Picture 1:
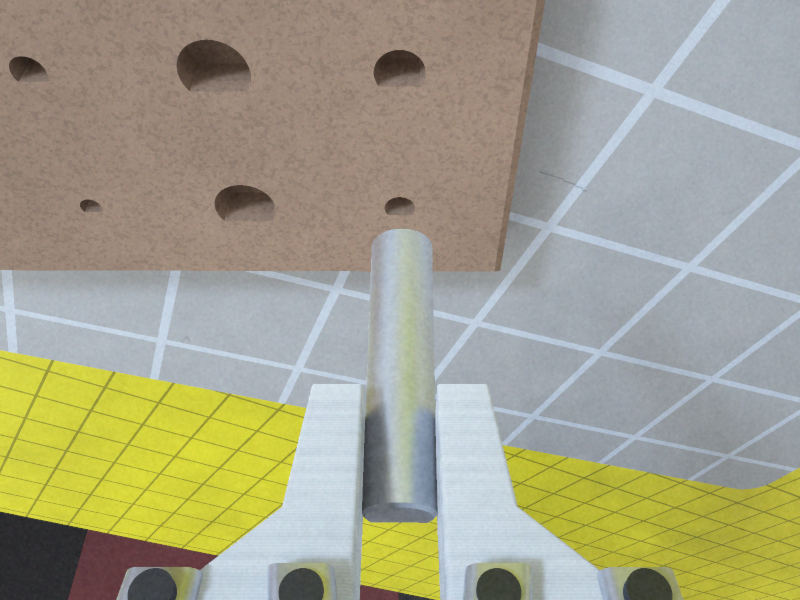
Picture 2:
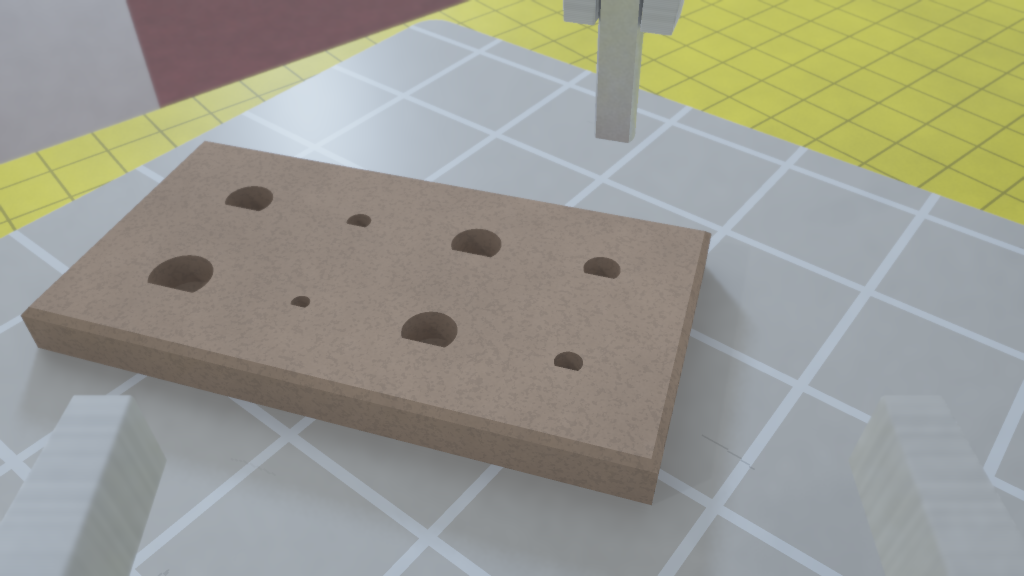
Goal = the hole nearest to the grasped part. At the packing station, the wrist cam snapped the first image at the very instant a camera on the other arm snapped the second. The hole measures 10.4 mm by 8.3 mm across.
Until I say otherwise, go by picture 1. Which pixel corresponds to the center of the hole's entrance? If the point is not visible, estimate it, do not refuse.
(399, 73)
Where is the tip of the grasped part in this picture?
(402, 245)
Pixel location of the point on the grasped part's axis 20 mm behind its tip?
(400, 354)
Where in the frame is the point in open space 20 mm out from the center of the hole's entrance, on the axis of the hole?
(399, 137)
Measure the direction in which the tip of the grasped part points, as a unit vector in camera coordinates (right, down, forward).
[0.01, -0.84, 0.54]
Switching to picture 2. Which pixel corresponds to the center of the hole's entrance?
(601, 269)
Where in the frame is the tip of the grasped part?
(614, 134)
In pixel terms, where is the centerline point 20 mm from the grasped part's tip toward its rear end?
(618, 62)
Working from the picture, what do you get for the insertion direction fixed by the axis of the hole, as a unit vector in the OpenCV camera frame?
[0.01, 0.74, 0.68]
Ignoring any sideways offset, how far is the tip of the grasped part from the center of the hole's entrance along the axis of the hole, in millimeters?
45 mm
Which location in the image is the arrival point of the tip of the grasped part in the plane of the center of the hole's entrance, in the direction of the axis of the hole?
(602, 274)
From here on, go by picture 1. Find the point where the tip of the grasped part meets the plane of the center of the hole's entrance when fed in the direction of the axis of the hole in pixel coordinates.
(402, 83)
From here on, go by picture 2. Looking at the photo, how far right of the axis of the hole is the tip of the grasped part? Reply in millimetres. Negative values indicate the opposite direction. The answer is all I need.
0
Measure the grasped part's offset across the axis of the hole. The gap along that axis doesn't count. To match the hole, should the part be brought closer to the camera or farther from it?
Farther
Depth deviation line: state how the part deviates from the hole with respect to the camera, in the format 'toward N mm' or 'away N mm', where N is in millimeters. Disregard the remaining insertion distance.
toward 2 mm
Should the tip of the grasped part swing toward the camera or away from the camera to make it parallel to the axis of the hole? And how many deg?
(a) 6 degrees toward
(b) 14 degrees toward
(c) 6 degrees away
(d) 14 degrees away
a
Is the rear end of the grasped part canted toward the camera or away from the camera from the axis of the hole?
Toward
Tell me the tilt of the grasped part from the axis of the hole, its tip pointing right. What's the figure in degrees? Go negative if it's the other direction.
1
